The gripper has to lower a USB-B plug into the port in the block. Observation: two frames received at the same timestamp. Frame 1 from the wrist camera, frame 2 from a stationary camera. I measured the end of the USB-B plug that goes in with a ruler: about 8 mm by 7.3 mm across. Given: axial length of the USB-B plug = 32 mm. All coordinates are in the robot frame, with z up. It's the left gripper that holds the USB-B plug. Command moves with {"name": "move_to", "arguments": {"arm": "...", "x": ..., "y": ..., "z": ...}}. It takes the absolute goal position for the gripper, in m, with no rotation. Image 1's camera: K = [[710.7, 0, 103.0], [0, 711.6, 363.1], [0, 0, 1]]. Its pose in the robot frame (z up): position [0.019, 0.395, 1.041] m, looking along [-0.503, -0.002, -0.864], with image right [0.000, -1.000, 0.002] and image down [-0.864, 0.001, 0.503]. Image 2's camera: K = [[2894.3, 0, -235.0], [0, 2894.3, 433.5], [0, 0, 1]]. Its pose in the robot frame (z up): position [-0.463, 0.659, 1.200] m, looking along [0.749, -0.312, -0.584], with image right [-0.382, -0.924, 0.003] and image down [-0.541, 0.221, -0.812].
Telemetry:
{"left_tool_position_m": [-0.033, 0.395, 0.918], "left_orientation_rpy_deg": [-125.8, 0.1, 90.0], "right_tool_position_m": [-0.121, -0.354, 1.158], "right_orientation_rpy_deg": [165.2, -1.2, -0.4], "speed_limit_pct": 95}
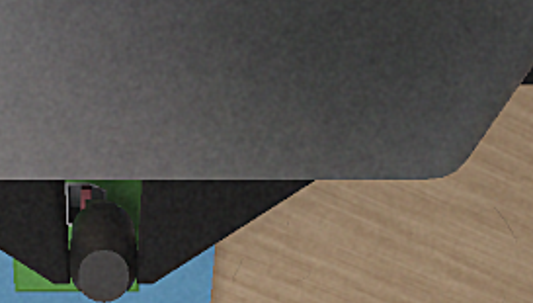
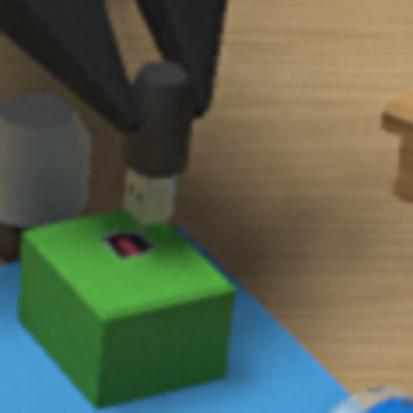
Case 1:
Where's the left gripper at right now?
[-0.033, 0.395, 0.918]

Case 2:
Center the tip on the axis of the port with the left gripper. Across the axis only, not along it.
{"name": "move_to", "arguments": {"arm": "left", "x": -0.032, "y": 0.399, "z": 0.918}}

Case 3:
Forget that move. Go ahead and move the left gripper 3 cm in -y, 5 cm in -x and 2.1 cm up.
{"name": "move_to", "arguments": {"arm": "left", "x": -0.083, "y": 0.365, "z": 0.939}}
